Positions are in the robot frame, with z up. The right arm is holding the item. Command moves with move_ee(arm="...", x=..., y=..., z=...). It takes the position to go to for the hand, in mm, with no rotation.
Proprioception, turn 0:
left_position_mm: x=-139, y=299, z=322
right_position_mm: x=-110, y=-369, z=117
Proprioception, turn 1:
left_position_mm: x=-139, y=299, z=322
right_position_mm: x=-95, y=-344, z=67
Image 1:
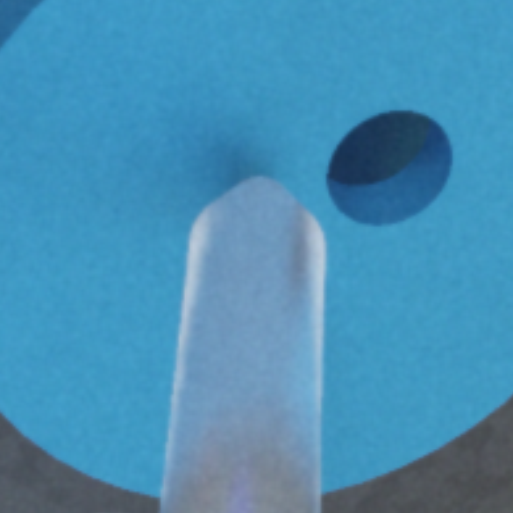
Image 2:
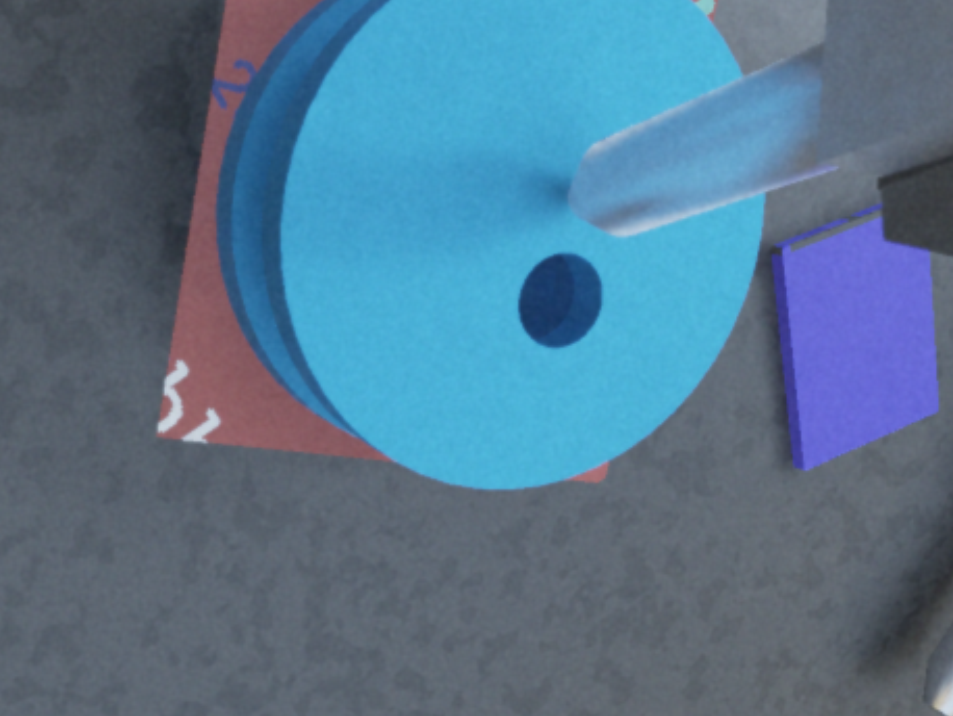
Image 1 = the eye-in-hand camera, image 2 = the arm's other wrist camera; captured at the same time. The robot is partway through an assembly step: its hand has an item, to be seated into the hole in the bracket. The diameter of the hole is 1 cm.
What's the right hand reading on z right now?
67
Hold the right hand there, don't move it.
move_ee(arm="right", x=-95, y=-344, z=67)
